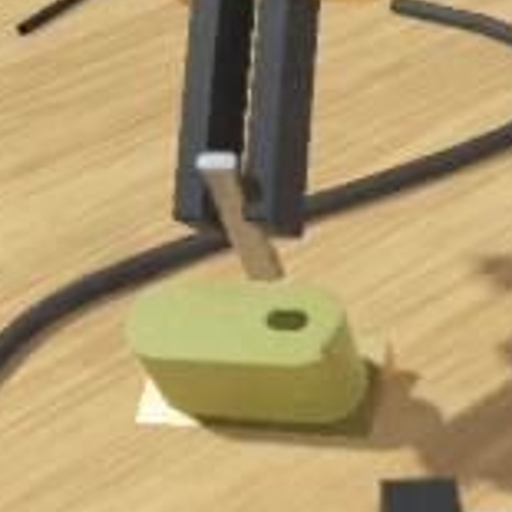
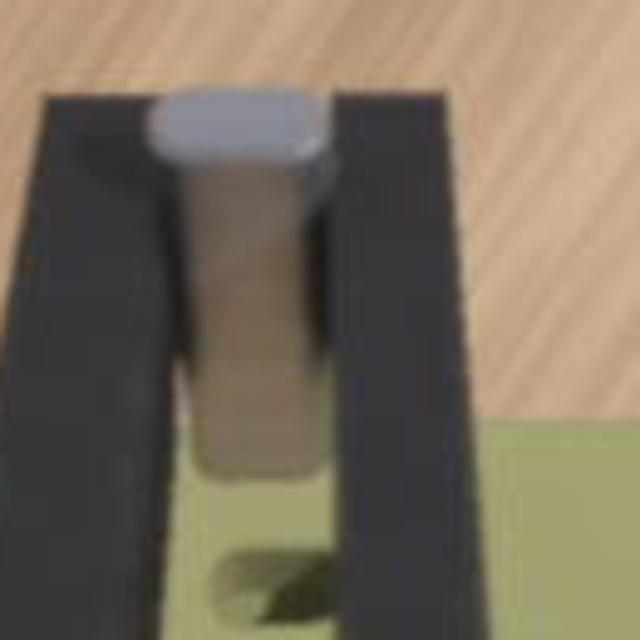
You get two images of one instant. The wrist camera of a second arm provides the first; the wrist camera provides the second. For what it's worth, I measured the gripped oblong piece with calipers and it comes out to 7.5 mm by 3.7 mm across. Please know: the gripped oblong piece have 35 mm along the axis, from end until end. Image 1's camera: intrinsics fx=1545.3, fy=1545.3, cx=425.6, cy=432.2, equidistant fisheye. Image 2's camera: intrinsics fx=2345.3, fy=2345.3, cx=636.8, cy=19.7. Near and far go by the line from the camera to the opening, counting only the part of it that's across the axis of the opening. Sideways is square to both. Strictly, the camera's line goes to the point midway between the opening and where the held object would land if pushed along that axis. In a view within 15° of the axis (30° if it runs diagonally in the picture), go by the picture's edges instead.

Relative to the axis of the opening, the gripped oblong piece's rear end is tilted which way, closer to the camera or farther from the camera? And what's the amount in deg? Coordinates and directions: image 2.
0 deg
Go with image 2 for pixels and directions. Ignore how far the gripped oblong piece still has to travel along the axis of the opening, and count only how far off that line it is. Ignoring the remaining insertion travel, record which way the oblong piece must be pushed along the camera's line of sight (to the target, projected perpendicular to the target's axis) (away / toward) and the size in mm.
Toward, 1.0 mm
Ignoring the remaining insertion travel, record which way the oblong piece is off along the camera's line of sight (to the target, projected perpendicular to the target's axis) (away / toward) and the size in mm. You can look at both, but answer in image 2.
Away, 1.0 mm
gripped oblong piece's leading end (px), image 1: [266, 274]
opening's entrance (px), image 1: [287, 319]
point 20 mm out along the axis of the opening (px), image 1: [261, 262]
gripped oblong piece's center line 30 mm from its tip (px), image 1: [223, 178]
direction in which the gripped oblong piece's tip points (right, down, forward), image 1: [0.16, 0.47, 0.86]
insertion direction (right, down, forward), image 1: [0.16, 0.47, 0.86]
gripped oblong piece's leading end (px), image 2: [262, 453]
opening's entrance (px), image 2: [277, 583]
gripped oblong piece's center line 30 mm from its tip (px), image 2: [243, 180]
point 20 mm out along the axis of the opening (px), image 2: [268, 452]
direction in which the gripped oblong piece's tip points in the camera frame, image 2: [-0.11, 0.55, 0.83]
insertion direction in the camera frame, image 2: [-0.11, 0.55, 0.83]
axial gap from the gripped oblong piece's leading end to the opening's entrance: 0.0175 m
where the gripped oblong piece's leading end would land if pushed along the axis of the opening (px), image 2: [270, 567]
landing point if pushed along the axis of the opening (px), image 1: [287, 323]
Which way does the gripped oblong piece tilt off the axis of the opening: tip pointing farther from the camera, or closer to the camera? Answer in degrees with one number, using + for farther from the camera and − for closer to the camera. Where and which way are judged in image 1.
0
